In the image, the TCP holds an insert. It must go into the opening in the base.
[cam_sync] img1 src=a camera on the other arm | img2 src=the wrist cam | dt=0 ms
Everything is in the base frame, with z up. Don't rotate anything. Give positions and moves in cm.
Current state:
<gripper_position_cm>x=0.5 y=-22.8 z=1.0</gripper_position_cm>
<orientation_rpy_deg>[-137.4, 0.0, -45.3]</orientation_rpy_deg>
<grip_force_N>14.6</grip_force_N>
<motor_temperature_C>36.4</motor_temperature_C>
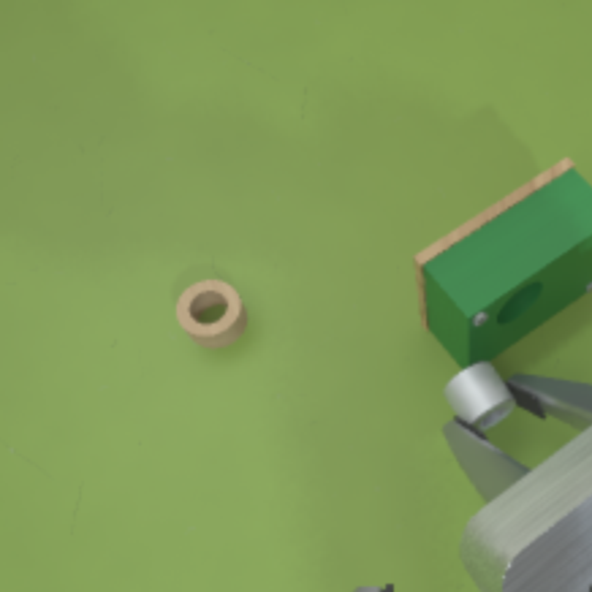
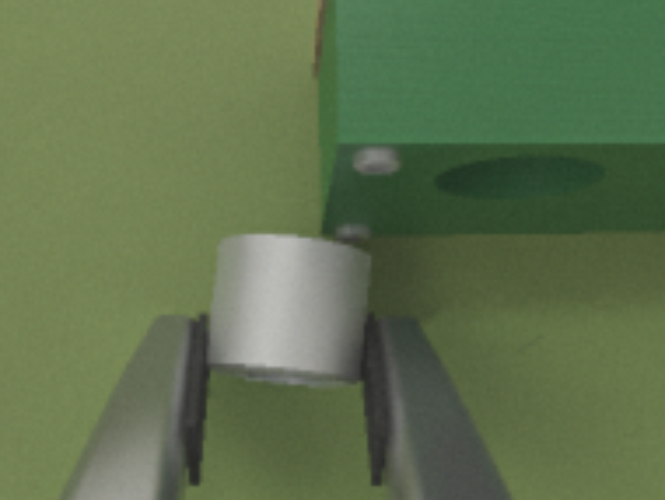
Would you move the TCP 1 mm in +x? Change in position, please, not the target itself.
x=0.1 y=0.0 z=0.0
